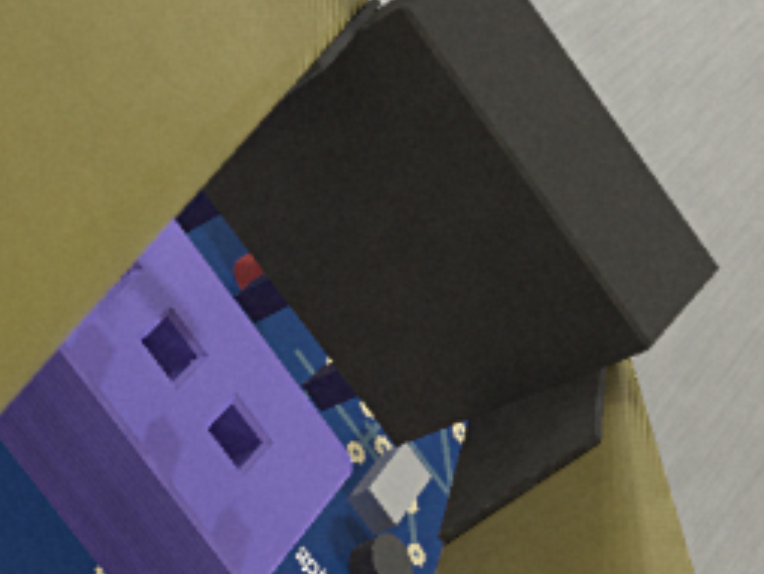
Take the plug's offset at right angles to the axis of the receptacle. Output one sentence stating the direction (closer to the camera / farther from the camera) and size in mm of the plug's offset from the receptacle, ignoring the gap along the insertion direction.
The plug is 1.5 mm farther from the camera.

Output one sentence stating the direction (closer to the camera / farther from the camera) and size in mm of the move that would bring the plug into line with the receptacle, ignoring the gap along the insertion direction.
Move it 1.5 mm closer to the camera.

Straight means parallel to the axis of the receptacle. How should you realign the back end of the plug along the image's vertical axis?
Tilt it up

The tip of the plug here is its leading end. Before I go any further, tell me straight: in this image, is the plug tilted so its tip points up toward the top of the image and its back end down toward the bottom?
Yes

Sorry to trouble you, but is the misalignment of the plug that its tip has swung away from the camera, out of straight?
Yes

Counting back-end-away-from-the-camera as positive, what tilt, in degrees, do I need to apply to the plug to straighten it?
15.4 degrees
